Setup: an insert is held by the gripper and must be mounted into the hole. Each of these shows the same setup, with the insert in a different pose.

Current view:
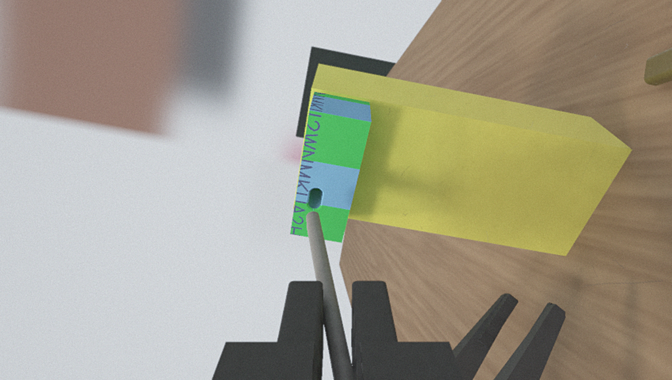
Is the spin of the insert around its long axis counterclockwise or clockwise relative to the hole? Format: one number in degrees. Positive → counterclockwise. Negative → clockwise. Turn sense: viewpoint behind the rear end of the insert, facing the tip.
10.7
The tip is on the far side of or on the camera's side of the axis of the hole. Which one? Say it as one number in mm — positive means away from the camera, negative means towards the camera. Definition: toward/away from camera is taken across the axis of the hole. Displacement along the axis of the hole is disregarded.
-4.8
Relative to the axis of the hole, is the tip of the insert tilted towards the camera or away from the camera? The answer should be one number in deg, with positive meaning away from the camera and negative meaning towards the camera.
-3.2

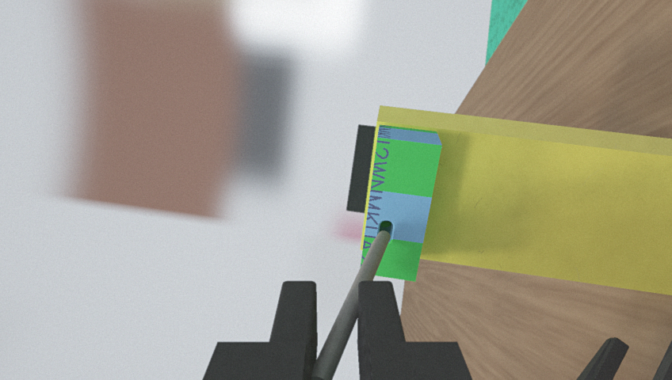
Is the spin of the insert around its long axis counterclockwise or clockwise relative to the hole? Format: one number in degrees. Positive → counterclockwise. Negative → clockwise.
-21.5
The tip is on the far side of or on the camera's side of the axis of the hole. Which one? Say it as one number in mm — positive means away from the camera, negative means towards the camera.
-1.7
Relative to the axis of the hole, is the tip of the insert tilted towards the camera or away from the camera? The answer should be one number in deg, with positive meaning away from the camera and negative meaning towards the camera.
-3.3

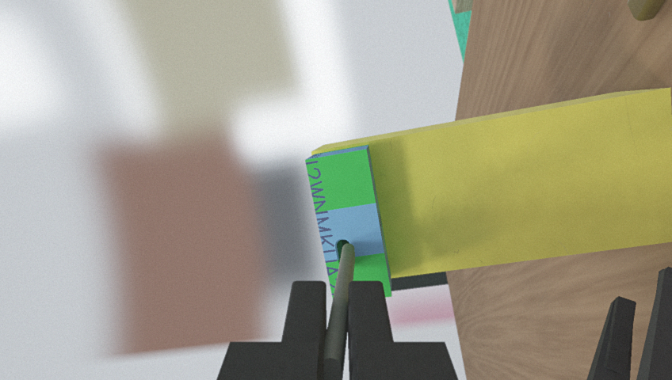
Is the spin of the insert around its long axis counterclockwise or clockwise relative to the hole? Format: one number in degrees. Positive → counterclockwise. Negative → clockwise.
-8.9
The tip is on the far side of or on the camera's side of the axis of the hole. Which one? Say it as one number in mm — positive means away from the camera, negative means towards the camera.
0.1
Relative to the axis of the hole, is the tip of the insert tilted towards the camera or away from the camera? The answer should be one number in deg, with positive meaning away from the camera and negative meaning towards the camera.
-3.1

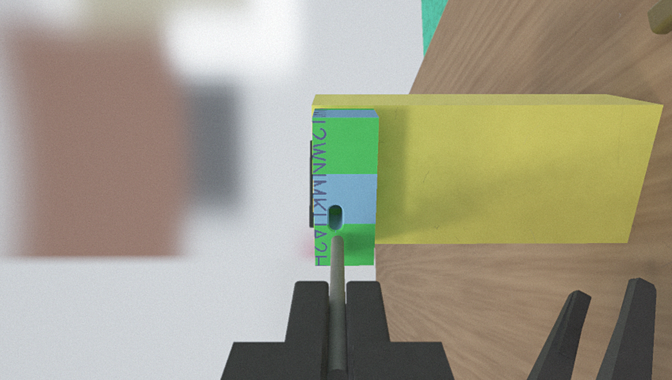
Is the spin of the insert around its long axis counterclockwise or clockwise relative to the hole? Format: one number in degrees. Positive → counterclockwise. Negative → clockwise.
0.0
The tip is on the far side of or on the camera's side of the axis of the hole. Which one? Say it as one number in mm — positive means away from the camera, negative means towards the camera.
11.1
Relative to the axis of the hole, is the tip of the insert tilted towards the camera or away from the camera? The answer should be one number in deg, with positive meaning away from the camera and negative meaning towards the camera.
0.0

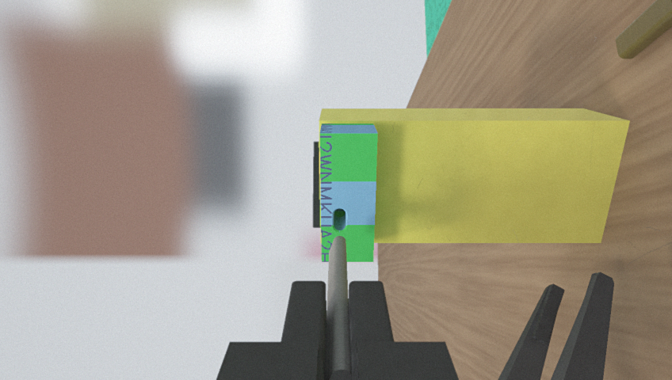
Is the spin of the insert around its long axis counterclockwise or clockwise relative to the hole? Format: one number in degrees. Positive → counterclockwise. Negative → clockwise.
-19.3
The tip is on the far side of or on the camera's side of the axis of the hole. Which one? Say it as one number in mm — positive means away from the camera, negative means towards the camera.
1.1
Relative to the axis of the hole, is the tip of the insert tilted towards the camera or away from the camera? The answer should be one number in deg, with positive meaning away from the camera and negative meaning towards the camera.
0.0

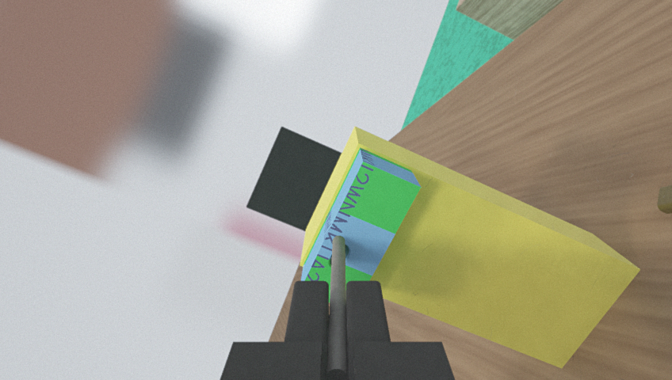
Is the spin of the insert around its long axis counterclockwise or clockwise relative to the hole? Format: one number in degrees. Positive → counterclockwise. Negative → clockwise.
24.4
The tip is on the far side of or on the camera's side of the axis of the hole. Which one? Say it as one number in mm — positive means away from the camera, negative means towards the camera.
-4.3
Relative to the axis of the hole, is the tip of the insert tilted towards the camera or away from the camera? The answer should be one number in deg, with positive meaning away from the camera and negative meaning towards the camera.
0.1
